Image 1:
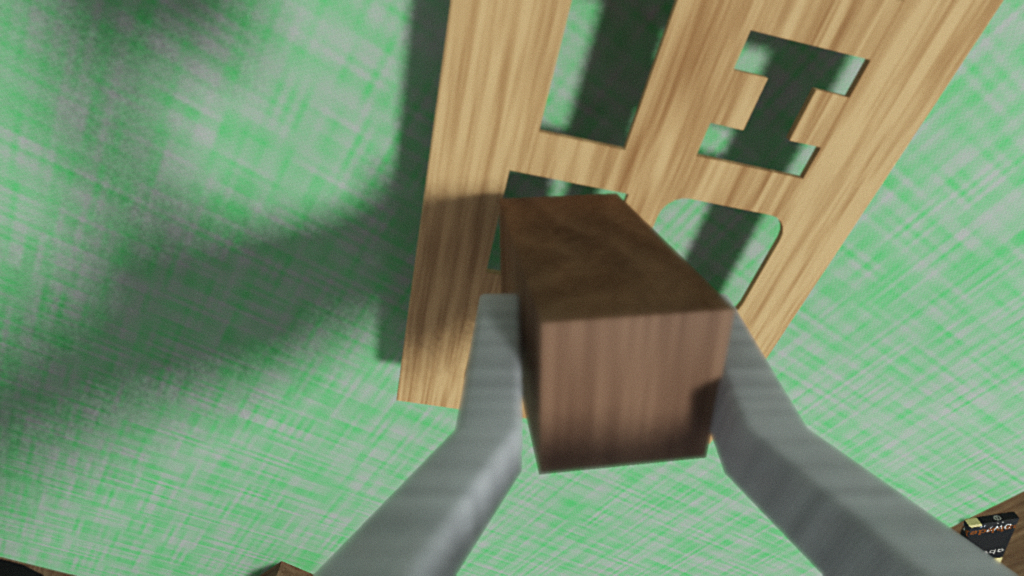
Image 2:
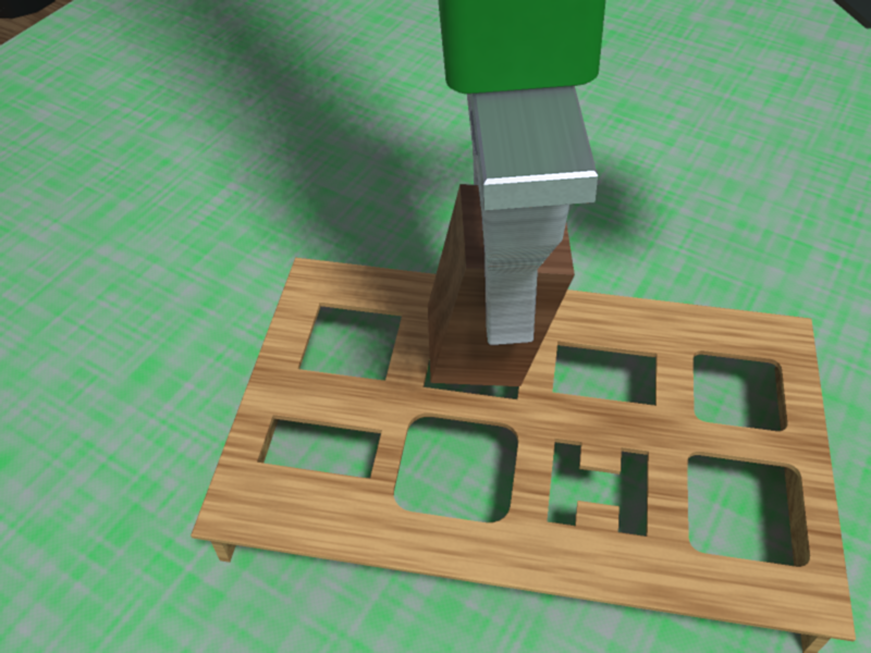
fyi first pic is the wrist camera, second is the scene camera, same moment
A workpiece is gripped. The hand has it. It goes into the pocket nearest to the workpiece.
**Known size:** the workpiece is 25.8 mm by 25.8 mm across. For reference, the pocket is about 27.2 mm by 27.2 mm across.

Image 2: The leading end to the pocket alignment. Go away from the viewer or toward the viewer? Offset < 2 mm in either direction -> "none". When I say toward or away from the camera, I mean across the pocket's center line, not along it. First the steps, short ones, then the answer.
Image 2: leading end at [473, 345], pocket at [476, 356]
Image 1: leading end at [556, 251], pocket at [554, 235]
Let g be the gap along the axis, d the offset away from image 2's camera, and s the offset to the right in image 2
s ≈ -1.1 mm
In image 2 it looks 2.9 mm out along the axis: 0.61 g + 0.79 d = 2.9
In image 1 it looks 0.1 mm across the axis (right is positive): -0.96 d + 0.28 s = 0.1
Solving: g = 5.3 mm, d = -0.4 mm
Answer: none
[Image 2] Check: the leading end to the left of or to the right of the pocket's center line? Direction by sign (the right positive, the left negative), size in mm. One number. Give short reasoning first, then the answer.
Leading end at [473, 345], pocket at [476, 356]
Gap along the axis ≈ 5.3 mm
Pushed straight in, it lands at [472, 357]
Its miss has a component of 3.7 px to the left
Scale that way ≈ 3.41 px/mm
Offset = 3.7 / 3.41 = 1.1 mm
Answer: -1.1
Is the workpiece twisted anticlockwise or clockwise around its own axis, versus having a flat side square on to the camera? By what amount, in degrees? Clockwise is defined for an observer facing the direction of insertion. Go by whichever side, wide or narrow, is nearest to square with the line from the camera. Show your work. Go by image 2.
Across its leading end, its midline runs from [429, 343] to [516, 348]
Square to the camera, that would run from [431, 330] to [515, 361]
So it's rolled about 20° anticlockwise
Answer: anticlockwise, 20°
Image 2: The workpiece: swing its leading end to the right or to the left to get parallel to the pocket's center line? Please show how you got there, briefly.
Leading end at [473, 345]
10 mm back along its center line: [480, 326]
If it were straight, that would be at [474, 323]
The difference has a component of 6.1 px to the right
At about 3.58 px/mm, that's 6.1 / 3.58 = 1.7 mm
Its back end leans asin(1.7 / 10) = 10° that way, so its leading end points to the left
Answer: right
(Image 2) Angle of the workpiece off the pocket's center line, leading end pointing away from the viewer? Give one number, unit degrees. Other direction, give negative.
+5
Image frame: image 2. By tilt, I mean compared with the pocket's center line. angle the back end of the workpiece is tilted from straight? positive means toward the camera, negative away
+5°
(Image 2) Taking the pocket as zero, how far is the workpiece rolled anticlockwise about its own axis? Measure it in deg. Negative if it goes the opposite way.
+12
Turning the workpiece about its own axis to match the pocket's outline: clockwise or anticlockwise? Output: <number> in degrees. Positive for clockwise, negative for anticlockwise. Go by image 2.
+12
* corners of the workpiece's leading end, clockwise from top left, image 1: [499, 198], [616, 193], [608, 297], [501, 305]
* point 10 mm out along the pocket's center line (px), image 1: [557, 258]
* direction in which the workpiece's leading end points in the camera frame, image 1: [-0.12, -0.44, 0.89]
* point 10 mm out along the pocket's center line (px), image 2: [477, 334]
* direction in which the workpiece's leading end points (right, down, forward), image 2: [-0.16, 0.55, 0.82]
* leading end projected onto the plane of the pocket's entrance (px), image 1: [555, 239]
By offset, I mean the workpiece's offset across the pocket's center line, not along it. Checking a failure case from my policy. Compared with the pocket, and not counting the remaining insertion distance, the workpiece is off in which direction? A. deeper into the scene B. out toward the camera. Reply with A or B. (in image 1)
A
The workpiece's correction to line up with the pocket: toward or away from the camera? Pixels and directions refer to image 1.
Toward
